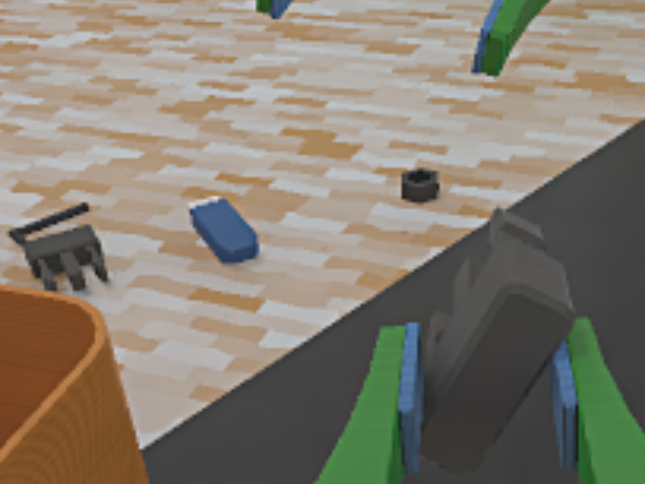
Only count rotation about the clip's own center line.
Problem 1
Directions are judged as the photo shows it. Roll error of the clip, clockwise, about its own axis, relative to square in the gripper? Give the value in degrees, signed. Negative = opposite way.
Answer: 31
